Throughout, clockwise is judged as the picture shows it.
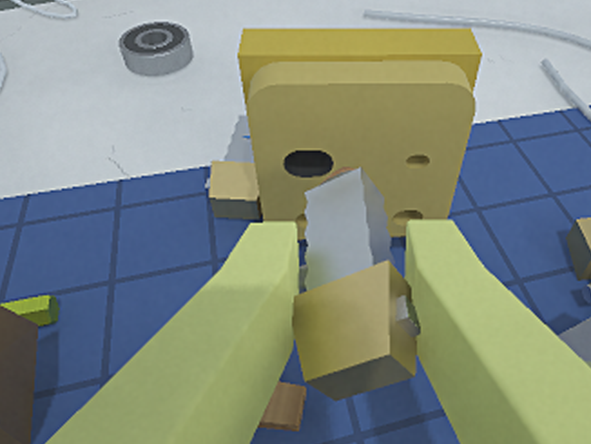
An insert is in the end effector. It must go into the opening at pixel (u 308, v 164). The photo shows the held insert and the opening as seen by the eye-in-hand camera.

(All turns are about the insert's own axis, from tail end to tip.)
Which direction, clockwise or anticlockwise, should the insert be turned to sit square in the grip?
Clockwise
